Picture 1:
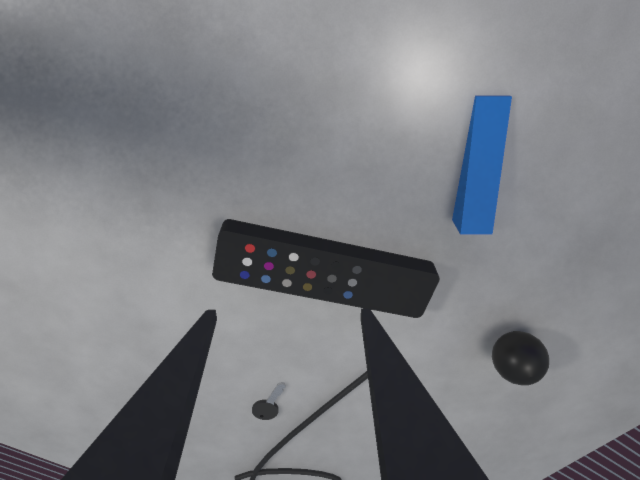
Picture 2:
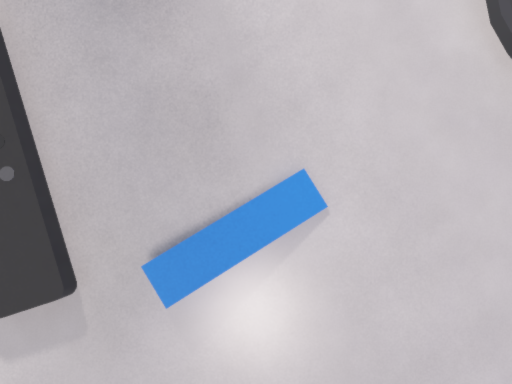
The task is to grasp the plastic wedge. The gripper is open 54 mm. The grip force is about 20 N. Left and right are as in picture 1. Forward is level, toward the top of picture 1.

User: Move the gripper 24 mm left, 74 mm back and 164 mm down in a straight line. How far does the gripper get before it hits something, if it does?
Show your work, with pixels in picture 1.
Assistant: Path of the gripper's tip: (288, 313) to (271, 248)
Height above the table: 158 mm to -6 mm
After 156 mm, a finger hits the remote at (235, 256).
Answer: About 156 mm
